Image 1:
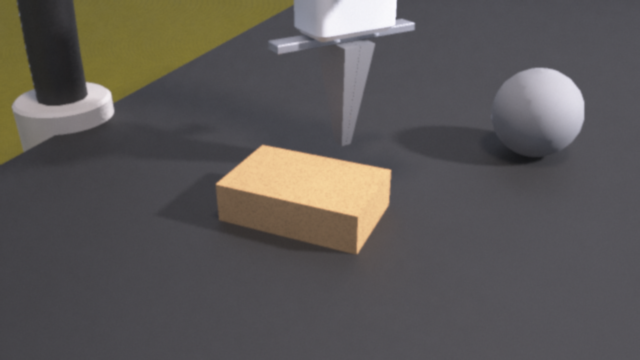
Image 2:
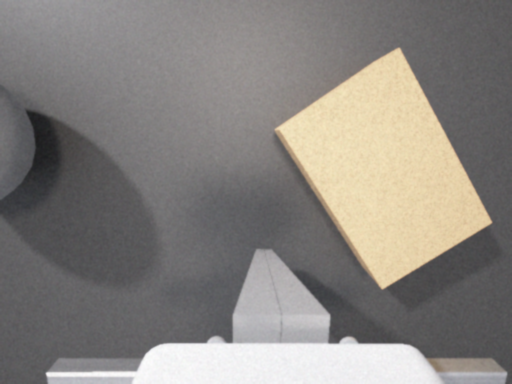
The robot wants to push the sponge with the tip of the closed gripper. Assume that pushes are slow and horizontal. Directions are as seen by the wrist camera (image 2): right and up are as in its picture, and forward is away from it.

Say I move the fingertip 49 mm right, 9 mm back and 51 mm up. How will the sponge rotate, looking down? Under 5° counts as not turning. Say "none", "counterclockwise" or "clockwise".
clockwise

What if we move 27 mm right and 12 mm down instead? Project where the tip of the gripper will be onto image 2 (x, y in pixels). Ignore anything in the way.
[311, 278]

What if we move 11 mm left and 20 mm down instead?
[244, 292]
